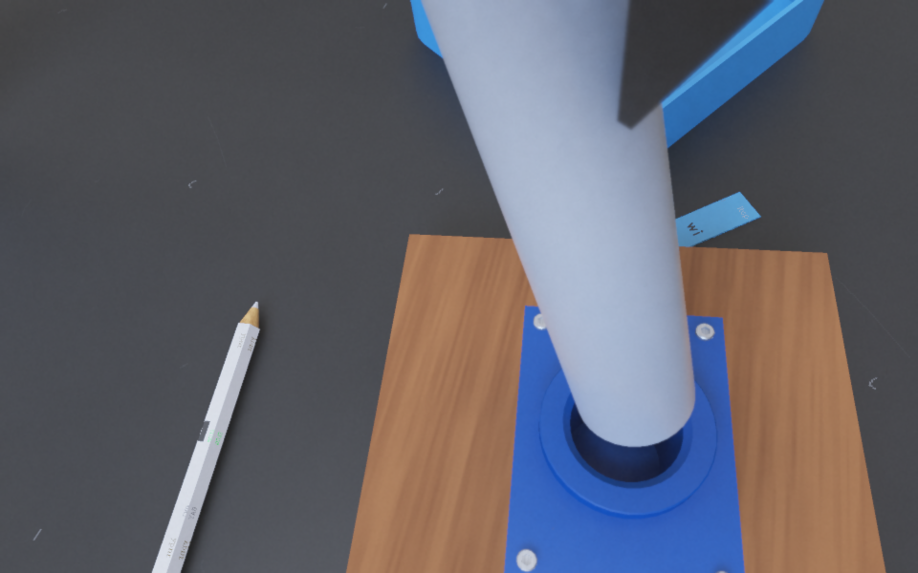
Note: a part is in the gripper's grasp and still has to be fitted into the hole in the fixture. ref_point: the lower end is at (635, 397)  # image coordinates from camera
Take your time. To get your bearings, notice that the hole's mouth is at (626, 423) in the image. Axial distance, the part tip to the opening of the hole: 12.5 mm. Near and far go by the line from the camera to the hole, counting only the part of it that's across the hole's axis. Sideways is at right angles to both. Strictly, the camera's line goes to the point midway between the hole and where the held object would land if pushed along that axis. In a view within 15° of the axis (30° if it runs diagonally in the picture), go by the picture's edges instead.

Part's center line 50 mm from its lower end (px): (602, 268)
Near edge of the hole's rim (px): (606, 474)
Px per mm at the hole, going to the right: 4.0
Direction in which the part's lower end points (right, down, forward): [0.32, 0.63, 0.71]
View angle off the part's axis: 31°
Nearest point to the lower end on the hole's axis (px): (633, 408)
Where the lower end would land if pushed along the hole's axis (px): (628, 413)
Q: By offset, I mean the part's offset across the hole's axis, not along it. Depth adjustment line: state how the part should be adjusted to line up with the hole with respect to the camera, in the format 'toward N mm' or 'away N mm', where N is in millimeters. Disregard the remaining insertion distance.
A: toward 3 mm
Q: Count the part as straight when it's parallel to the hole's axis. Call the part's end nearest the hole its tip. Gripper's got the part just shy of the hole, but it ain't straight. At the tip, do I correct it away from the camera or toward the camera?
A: Away
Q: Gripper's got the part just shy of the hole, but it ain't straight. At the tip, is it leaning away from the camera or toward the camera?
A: Toward
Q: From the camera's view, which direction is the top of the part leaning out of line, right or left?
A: Left
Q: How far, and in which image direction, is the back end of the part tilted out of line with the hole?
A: 17° to the left
